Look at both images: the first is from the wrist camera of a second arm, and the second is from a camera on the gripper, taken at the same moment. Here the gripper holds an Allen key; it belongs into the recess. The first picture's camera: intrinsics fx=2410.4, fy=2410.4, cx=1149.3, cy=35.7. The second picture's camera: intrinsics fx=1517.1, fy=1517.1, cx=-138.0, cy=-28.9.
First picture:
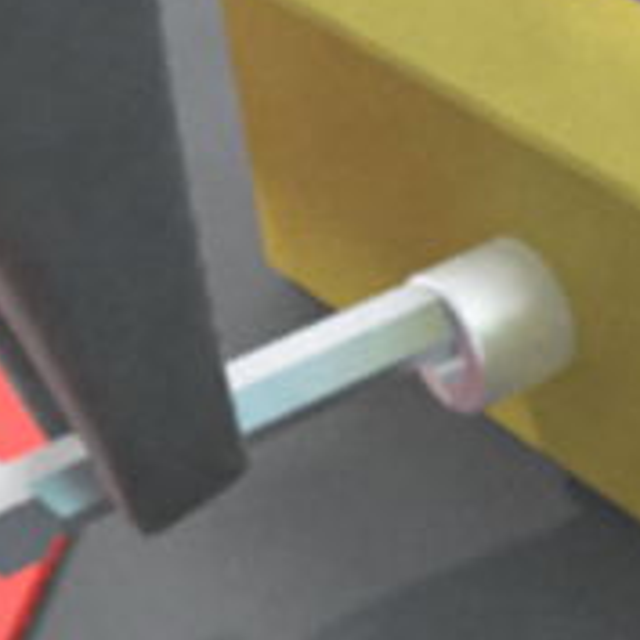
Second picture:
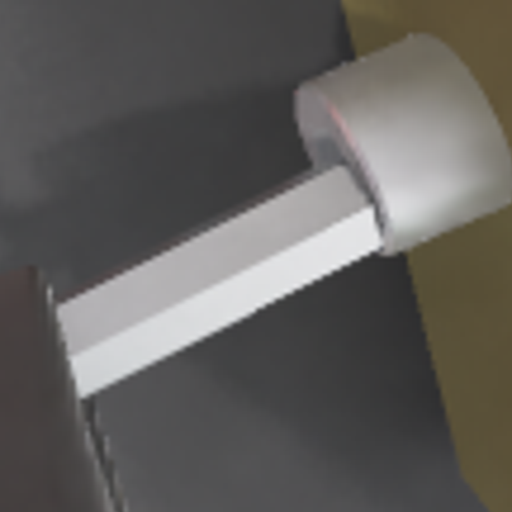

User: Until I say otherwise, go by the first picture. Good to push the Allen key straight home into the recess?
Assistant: No. Swing the Allen key's back end 3° away from the camera, pivoting on its tip. Move the Allen key 0.27 cm down in the image and 0.22 cm away from the camera. Then push it straight in.
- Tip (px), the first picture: (433, 316)
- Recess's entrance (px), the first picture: (440, 347)
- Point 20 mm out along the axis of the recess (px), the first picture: (228, 452)
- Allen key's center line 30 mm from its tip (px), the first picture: (103, 468)
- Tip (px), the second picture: (358, 200)
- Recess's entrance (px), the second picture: (338, 171)
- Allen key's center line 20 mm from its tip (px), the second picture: (92, 334)
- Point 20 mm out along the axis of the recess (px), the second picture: (73, 285)
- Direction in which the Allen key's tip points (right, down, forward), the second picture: [0.90, -0.44, 0.05]
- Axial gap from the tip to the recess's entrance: 0.03 cm
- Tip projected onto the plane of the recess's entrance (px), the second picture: (362, 198)
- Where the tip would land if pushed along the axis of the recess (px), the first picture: (436, 315)
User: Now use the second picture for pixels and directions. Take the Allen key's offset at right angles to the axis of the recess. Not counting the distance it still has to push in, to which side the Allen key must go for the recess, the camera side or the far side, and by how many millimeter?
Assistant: To the far side, 2.5 mm.
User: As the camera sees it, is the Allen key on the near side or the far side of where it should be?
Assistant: the near side
